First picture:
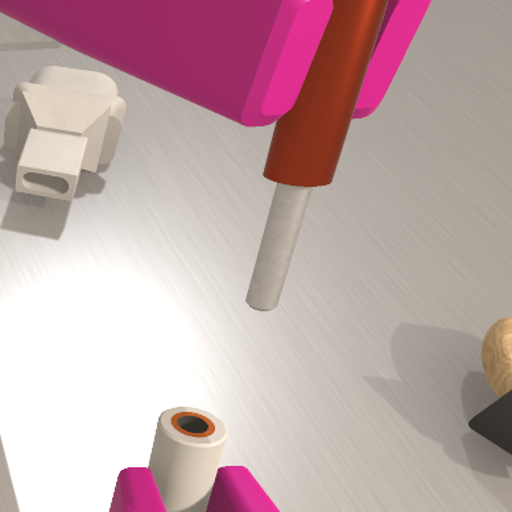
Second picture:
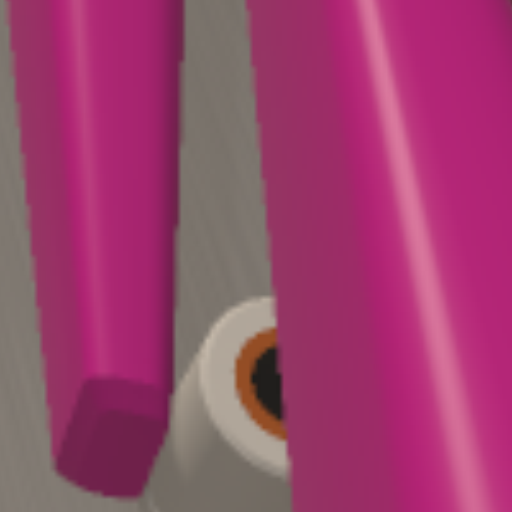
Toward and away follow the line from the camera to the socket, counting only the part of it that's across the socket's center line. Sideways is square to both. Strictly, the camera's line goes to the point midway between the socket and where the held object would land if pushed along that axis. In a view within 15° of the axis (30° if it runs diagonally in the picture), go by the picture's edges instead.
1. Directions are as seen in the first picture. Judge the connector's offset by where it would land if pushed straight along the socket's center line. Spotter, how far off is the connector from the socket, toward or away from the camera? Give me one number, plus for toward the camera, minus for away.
+1 mm
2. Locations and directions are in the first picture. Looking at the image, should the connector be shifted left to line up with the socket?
Yes
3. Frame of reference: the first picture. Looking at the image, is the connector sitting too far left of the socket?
No
